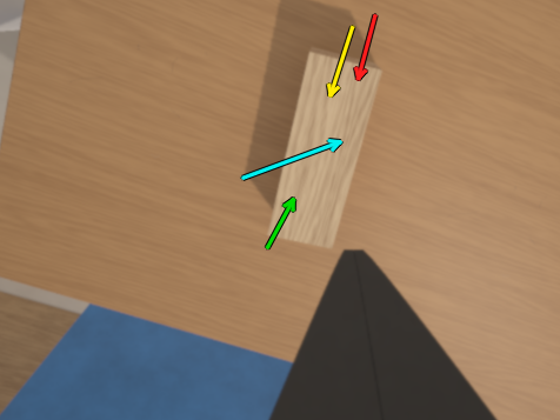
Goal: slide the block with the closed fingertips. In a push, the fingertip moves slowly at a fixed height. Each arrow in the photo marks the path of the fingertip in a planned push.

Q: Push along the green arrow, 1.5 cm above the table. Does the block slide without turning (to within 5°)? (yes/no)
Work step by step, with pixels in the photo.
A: The push goes from (267, 247) to (293, 199).
In the photo, it goes mostly up.
The center of mass is at (321, 148).
The push's line passes through the center of mass.
Pushing up, through the center of mass, slides it with almost no turn.
Answer: yes
